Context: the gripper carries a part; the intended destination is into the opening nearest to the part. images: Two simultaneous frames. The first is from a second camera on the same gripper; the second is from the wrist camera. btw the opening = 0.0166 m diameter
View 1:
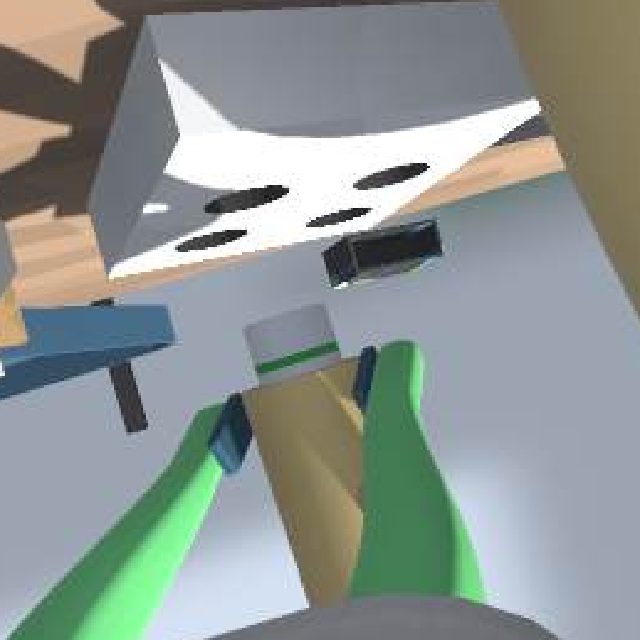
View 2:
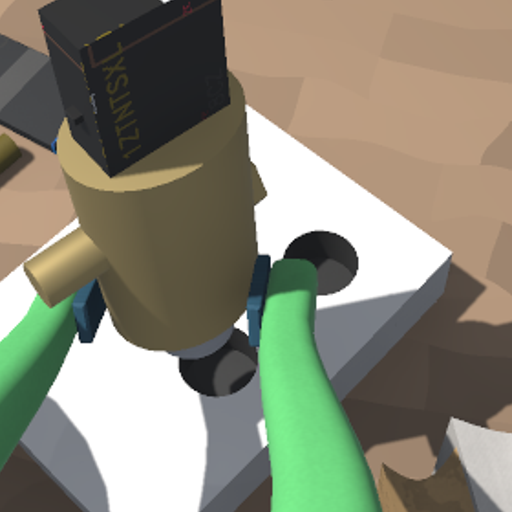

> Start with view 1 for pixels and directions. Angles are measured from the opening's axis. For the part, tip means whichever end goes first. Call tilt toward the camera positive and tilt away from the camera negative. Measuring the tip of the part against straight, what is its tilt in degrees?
+3°
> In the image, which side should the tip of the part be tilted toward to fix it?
Right
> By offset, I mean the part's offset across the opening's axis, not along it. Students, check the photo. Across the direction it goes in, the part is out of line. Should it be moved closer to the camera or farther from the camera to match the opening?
Farther
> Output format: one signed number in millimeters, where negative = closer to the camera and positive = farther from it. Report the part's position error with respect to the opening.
-4.7
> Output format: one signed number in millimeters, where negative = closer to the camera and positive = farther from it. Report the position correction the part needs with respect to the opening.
4.7
